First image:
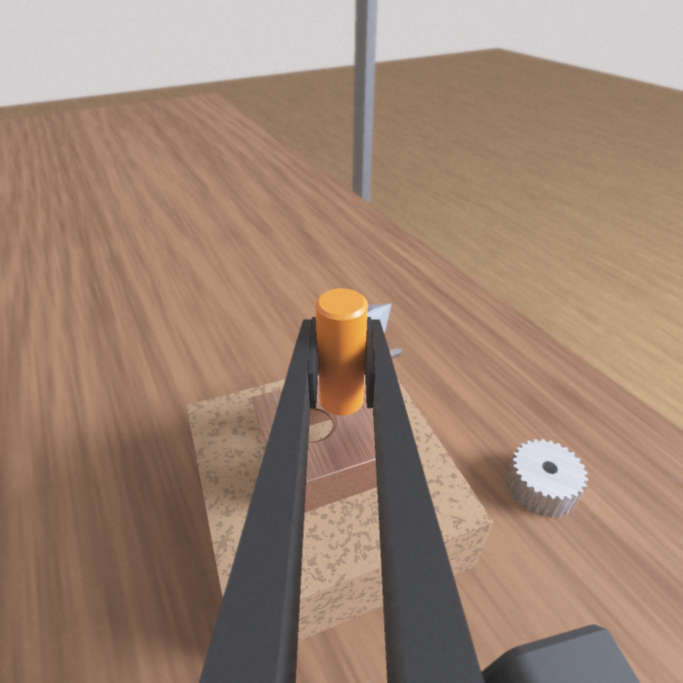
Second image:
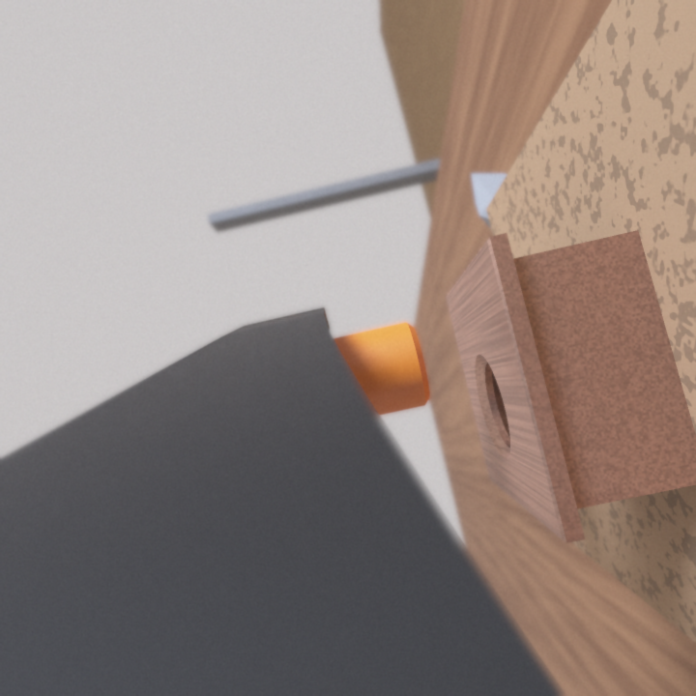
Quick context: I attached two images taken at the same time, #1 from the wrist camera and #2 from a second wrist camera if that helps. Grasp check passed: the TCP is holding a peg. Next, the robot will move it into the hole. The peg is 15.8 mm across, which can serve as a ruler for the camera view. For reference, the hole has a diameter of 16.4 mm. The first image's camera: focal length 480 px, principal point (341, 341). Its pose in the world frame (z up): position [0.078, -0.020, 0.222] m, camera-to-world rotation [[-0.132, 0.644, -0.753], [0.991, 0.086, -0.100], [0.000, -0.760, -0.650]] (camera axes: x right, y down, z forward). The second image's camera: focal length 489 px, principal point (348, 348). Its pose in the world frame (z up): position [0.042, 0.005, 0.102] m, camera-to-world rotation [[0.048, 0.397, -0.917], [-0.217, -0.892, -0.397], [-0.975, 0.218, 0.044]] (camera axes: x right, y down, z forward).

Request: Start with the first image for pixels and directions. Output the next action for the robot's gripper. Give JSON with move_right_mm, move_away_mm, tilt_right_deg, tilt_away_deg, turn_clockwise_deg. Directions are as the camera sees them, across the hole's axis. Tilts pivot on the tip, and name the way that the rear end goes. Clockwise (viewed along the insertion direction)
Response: {"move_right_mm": -11.5, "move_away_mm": 0.4, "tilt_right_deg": 0, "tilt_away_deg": 0, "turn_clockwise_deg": 0}
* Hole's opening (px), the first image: (310, 421)
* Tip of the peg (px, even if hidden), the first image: (341, 400)
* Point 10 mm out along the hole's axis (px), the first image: (309, 403)
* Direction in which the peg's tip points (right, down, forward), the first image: [0.00, 0.76, 0.65]
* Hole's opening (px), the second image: (491, 406)
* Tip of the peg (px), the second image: (421, 362)
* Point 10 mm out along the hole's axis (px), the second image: (439, 417)
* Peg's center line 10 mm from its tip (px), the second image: (367, 374)
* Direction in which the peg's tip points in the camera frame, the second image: [0.98, -0.22, -0.05]
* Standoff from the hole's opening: 11.4 mm
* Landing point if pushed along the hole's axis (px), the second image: (482, 348)
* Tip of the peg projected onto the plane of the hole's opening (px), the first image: (341, 421)
